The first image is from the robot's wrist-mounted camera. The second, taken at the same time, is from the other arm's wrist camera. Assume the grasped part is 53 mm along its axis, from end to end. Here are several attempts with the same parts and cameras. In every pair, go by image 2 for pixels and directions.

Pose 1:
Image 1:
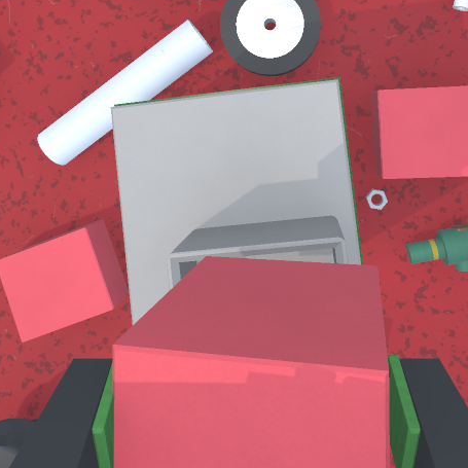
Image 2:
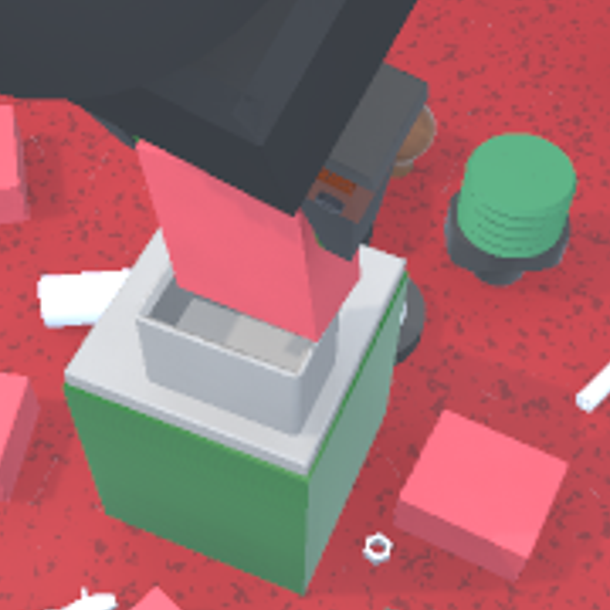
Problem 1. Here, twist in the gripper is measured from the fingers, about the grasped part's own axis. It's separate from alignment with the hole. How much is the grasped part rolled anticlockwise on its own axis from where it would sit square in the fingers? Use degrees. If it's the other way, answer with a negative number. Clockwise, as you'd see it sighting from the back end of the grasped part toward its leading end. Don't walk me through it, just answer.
0

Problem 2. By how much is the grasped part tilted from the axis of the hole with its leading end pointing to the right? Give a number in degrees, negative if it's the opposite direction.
6

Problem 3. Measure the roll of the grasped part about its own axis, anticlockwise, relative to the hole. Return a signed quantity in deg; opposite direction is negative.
-7
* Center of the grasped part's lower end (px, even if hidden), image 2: (269, 283)
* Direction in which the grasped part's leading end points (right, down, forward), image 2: [0.08, 0.55, 0.83]

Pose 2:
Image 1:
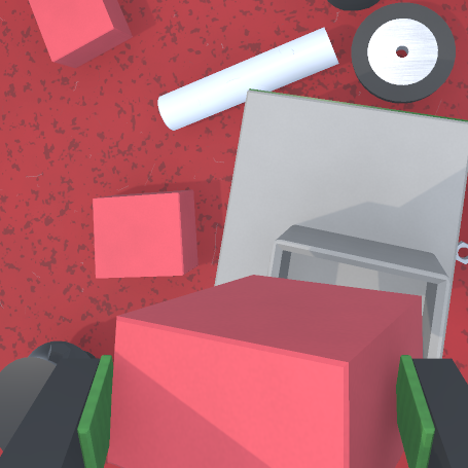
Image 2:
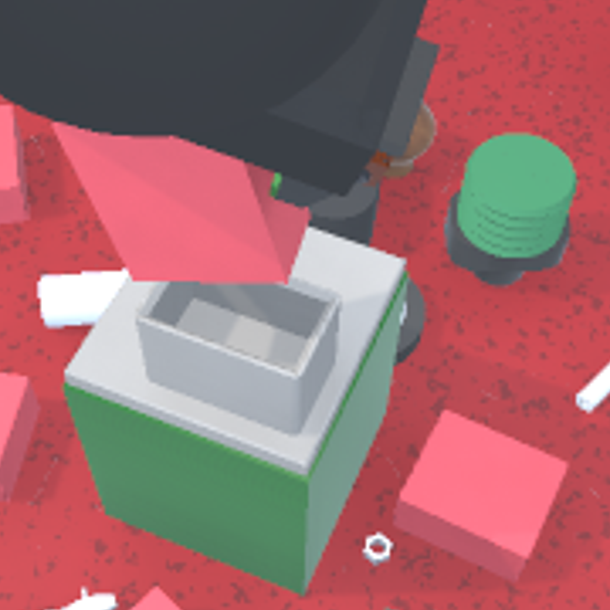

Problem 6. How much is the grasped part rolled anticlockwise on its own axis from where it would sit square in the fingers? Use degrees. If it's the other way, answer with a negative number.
-2

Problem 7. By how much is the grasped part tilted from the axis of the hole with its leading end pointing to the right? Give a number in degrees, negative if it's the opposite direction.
14

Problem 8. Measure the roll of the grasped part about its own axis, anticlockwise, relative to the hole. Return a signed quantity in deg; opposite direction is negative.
9
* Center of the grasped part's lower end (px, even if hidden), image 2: (222, 250)
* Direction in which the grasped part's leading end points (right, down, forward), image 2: [0.23, 0.61, 0.76]

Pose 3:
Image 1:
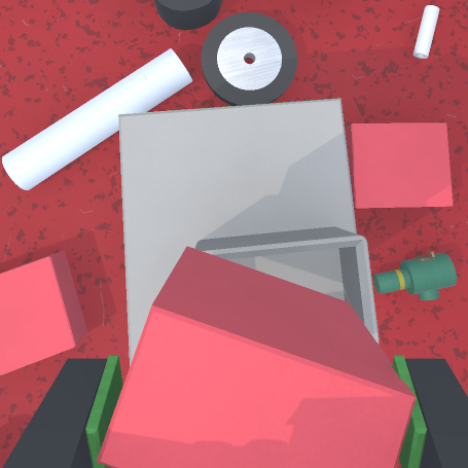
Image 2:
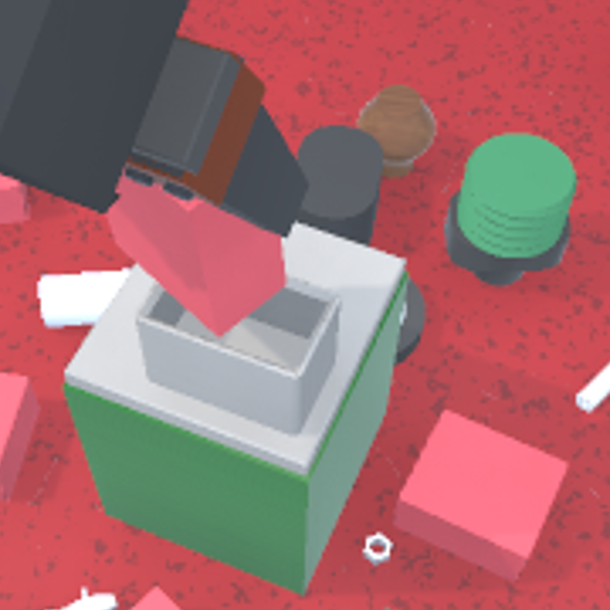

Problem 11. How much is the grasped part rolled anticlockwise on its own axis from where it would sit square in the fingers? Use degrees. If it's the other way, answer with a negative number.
-19

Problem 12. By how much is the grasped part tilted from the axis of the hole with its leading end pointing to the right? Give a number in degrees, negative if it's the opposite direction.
5

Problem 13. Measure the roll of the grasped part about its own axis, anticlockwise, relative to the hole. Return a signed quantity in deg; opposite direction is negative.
-24
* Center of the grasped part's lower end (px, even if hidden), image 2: (200, 265)
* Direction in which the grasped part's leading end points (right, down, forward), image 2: [0.05, 0.50, 0.87]

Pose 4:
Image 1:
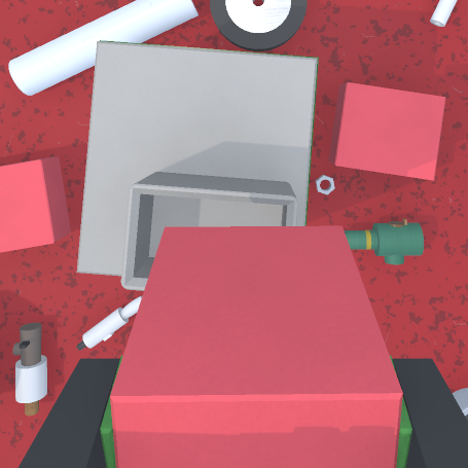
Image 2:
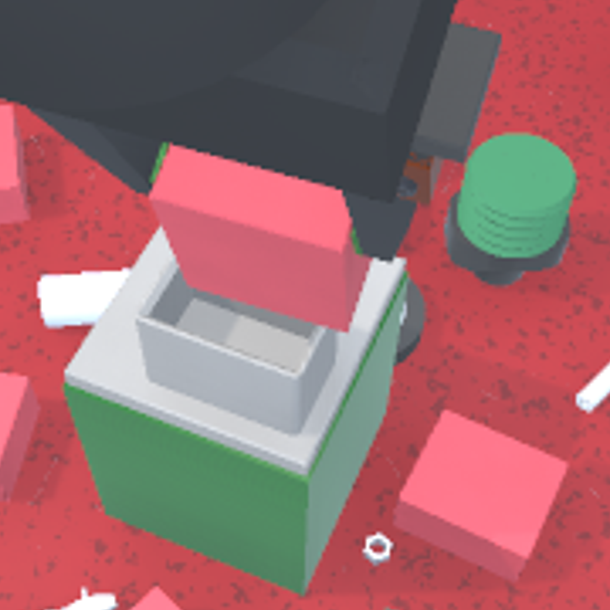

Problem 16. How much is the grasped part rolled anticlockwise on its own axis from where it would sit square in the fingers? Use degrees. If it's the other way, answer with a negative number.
0

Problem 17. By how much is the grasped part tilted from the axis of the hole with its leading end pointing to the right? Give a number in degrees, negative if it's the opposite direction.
5

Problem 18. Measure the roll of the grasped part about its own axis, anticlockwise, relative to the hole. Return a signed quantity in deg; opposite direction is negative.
4
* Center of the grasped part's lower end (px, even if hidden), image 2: (281, 268)
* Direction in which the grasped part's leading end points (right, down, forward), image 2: [0.04, 0.27, 0.96]
